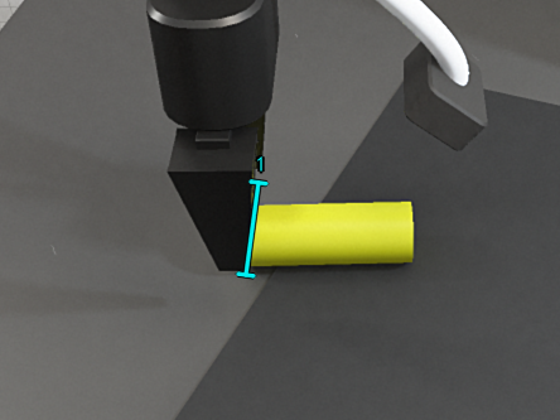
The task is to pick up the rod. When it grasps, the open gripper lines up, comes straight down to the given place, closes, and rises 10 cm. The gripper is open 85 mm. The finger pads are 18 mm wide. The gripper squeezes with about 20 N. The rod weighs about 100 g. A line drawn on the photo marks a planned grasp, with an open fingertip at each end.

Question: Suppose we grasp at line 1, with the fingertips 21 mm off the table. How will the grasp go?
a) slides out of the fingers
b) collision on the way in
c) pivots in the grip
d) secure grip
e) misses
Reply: d
